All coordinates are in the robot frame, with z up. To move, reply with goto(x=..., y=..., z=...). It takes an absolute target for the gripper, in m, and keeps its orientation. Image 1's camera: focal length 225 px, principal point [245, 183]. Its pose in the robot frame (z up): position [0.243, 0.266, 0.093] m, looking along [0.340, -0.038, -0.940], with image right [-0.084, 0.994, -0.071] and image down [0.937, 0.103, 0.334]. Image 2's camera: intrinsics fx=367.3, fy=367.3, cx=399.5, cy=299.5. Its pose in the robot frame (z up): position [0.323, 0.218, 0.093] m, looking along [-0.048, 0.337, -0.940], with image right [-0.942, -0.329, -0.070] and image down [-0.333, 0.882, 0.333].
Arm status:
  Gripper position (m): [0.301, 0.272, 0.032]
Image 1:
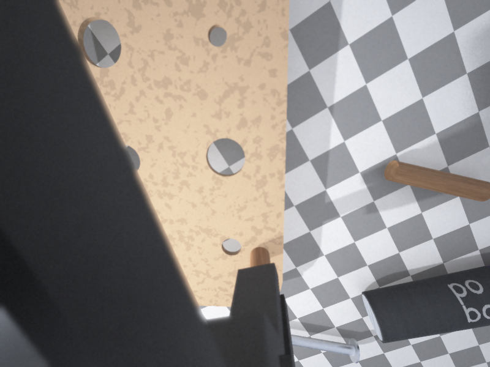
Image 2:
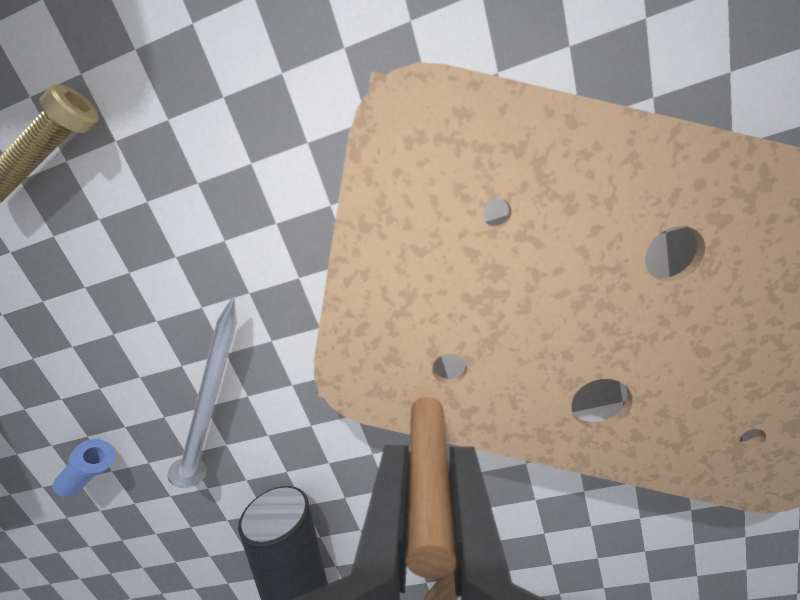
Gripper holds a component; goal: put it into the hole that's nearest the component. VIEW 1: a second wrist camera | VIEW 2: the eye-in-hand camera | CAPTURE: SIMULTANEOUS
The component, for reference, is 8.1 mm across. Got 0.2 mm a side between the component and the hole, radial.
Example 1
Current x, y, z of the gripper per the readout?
[0.301, 0.272, 0.032]

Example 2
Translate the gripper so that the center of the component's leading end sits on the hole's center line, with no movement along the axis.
goto(x=0.300, y=0.260, z=0.032)

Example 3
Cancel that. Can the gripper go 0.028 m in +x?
goto(x=0.329, y=0.272, z=0.032)
